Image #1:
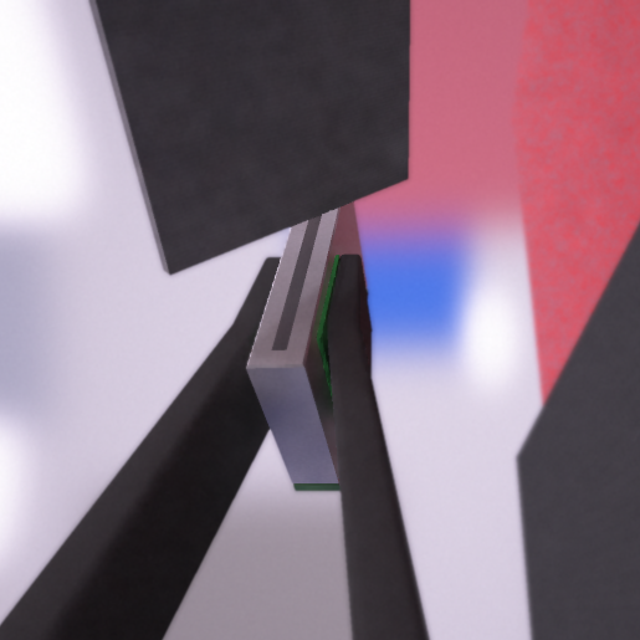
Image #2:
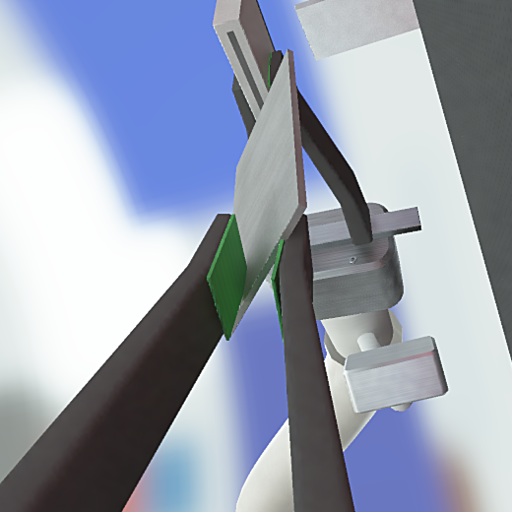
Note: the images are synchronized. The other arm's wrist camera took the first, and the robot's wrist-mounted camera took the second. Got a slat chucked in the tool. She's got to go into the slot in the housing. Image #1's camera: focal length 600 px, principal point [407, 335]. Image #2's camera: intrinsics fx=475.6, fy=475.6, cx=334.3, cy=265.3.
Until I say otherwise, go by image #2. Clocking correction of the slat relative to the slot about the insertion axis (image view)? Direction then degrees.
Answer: CCW 41 deg
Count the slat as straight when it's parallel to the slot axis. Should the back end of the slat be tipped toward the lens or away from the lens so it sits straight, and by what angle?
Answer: Away from the lens, 9°
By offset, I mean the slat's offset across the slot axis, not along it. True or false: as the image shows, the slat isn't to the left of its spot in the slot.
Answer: True
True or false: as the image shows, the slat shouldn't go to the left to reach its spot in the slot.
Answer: False
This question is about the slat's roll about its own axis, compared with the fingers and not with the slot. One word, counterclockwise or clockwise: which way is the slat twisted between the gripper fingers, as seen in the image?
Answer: clockwise
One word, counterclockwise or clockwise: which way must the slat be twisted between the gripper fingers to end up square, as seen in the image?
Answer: counterclockwise
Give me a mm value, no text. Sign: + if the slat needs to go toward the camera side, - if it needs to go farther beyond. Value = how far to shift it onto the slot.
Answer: 1.5
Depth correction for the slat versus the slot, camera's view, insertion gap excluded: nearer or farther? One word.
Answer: nearer
